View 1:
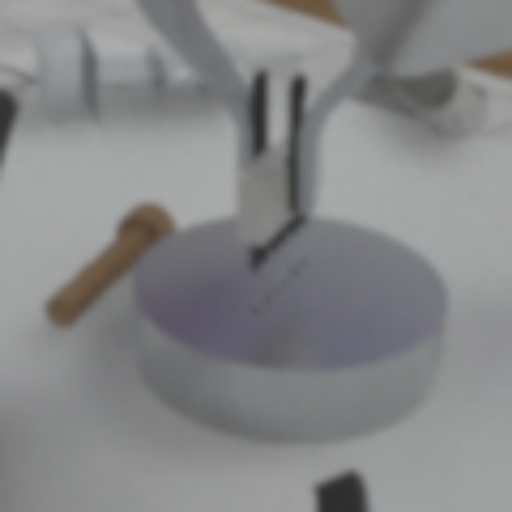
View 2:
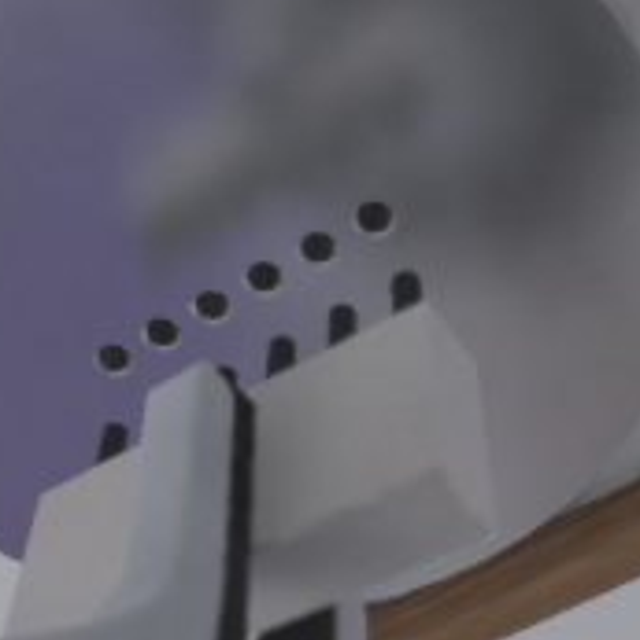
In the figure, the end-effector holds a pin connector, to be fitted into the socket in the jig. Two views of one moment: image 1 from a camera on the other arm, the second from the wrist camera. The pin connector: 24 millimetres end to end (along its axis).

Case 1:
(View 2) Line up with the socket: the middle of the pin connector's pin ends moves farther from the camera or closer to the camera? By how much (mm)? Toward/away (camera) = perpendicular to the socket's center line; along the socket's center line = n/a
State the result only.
farther, 1.9 mm
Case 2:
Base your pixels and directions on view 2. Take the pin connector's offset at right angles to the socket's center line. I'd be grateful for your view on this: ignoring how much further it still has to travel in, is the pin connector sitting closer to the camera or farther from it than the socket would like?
closer
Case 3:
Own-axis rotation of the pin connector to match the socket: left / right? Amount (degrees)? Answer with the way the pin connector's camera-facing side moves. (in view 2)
0°
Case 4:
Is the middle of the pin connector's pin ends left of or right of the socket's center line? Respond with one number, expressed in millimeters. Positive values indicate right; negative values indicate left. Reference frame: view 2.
1.9
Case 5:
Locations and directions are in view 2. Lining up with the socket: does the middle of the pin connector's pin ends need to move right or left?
left
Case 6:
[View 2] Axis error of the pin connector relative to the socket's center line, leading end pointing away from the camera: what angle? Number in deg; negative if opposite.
-1
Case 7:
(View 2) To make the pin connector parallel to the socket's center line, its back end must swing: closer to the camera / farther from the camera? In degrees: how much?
closer, 1°
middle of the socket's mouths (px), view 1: [280, 284]
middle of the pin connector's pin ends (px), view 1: [279, 246]
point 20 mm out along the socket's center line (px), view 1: [285, 208]
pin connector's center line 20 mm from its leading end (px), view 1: [281, 165]
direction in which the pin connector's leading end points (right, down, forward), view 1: [0.04, 0.89, 0.46]
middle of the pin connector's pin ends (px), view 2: [252, 361]
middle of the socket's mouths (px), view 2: [237, 293]
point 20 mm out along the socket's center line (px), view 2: [213, 453]
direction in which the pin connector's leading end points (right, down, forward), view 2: [0.09, -0.61, 0.79]
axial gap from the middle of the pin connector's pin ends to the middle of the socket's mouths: 11.6 mm
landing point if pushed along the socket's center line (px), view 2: [263, 276]
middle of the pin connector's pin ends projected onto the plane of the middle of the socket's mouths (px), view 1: [276, 289]
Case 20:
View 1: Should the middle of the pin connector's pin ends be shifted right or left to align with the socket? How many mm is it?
right, 0.8 mm
